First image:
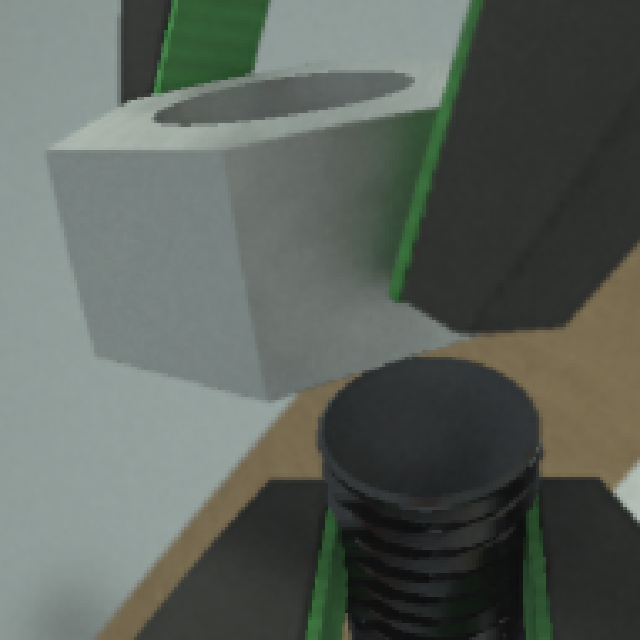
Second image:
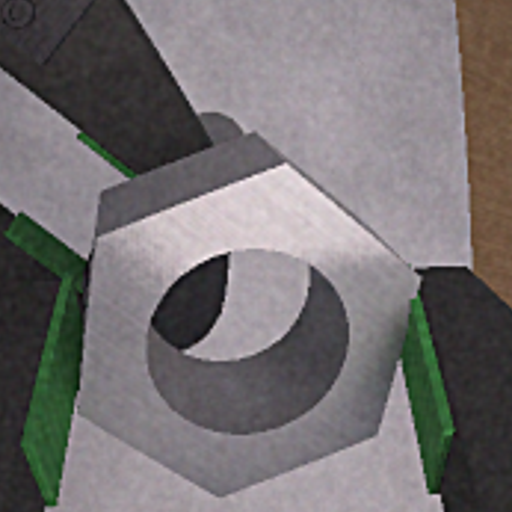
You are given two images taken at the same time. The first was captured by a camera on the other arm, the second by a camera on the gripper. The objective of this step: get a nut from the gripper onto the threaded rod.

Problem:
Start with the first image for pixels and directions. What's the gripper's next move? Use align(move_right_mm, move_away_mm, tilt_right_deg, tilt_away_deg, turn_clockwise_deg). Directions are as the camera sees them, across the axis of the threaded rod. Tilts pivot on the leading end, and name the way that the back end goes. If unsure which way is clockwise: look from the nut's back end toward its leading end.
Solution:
align(10.7, -7.6, 2, -10, 0)
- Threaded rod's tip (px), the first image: [429, 420]
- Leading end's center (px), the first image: [311, 293]
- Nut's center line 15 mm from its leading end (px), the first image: [290, 149]
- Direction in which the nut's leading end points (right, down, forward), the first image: [0.06, 0.83, 0.55]
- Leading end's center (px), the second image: [225, 284]
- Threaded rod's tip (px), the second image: [151, 291]
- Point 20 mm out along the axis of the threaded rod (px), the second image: [133, 337]
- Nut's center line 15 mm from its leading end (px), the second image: [242, 327]
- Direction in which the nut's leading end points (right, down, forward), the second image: [-0.19, -0.34, 0.92]
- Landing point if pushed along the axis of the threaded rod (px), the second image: [228, 261]
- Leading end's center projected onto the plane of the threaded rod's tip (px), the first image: [323, 383]
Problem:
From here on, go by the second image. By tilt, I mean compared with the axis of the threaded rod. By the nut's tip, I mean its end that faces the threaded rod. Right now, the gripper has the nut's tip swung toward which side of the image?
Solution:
Left
